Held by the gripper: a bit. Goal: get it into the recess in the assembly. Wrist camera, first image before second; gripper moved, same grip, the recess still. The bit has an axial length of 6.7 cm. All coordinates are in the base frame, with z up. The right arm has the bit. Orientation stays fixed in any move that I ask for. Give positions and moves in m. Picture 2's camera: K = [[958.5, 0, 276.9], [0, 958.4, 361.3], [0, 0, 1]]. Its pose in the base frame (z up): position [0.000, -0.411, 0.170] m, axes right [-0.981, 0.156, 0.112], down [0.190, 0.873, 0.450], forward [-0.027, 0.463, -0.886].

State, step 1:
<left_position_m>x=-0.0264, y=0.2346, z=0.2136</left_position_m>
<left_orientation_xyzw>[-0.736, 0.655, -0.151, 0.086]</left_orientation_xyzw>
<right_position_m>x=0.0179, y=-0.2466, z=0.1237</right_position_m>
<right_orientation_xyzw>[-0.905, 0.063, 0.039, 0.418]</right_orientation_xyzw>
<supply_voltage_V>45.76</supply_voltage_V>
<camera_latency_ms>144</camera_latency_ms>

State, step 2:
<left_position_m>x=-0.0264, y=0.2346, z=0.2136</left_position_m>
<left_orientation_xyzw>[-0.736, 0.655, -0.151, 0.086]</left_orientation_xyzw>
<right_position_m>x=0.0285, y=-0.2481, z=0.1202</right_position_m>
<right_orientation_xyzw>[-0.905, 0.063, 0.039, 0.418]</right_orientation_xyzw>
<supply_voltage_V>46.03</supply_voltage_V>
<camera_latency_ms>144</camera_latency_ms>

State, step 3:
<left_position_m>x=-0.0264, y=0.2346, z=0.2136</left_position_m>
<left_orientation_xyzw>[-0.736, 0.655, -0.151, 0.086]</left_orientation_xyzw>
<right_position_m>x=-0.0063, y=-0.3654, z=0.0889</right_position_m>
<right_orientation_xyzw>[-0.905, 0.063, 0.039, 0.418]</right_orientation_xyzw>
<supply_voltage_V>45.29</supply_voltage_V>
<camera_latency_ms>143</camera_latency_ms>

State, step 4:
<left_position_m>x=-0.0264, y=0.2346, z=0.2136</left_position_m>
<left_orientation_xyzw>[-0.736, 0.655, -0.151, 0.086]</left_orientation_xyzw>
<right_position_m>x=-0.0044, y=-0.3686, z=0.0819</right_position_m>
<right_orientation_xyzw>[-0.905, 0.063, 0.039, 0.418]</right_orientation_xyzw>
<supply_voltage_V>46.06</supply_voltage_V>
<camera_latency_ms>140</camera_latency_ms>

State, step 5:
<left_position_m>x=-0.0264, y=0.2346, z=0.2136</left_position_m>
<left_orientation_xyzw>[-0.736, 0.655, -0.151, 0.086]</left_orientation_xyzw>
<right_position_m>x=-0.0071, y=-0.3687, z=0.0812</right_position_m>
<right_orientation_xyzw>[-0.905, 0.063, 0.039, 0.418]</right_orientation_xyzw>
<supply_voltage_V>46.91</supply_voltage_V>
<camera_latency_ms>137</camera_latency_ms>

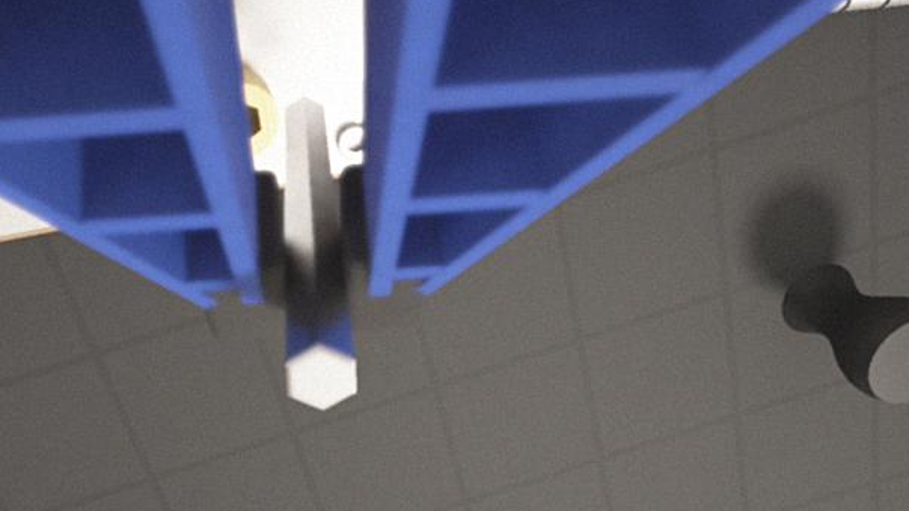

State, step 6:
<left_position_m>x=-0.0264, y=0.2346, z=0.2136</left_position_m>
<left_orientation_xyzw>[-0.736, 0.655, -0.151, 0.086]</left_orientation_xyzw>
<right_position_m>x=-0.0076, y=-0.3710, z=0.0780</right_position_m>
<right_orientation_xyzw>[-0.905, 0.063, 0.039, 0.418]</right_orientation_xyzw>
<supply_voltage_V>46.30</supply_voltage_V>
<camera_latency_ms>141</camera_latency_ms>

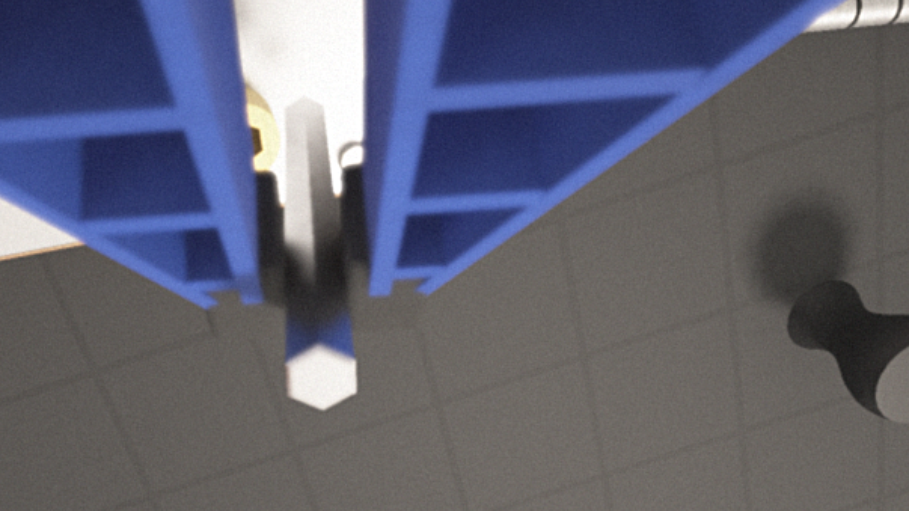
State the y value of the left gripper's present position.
0.2346
